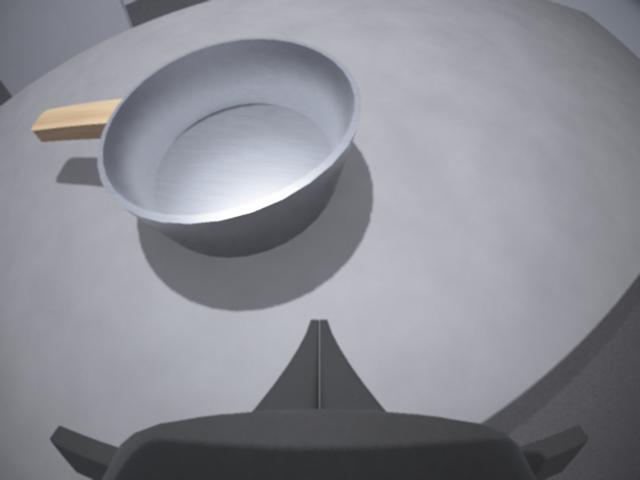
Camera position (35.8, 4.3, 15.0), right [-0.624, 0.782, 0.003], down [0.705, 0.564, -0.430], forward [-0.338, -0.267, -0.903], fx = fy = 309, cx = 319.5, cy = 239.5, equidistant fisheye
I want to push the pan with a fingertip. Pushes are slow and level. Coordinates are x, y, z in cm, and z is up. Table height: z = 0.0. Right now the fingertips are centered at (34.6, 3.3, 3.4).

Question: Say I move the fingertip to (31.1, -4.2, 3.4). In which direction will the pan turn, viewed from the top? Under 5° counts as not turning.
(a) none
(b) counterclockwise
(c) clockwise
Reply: a
